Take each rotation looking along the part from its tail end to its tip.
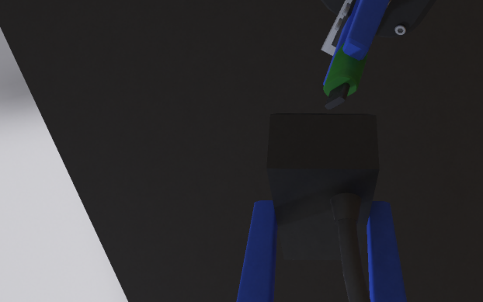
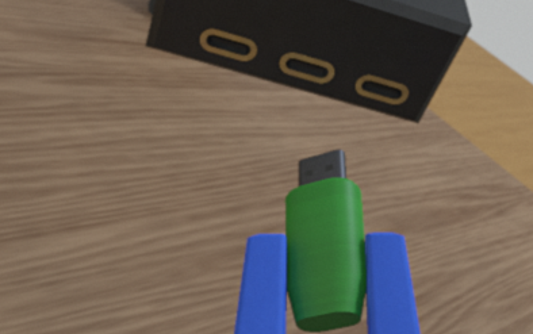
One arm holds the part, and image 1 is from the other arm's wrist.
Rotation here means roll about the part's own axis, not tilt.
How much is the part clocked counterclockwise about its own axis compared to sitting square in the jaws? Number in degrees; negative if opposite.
+23
